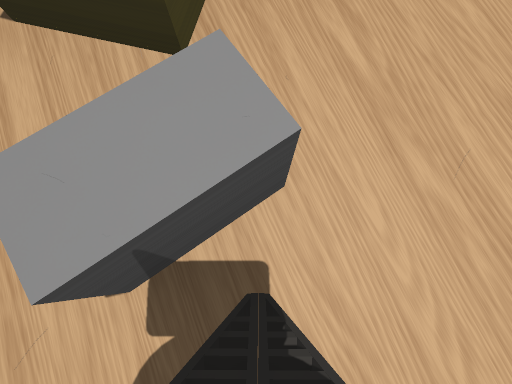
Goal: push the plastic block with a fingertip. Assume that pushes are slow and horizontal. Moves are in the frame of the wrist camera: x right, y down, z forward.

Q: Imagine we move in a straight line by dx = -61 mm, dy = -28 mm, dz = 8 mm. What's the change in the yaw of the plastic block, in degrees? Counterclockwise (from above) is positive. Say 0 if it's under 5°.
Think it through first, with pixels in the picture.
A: The push goes from (258, 302) to (128, 235).
In the picture, it goes mostly left.
The center of mass is at (167, 180). Projected to the push's height, it's at (179, 192).
The push's line passes below the center of mass.
Pushing left, below the center of mass, turns it clockwise.
Answer: -25

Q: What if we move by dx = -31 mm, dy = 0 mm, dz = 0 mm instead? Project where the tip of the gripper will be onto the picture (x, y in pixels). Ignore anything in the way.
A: (186, 302)

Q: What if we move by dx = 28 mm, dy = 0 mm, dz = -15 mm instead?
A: (330, 315)
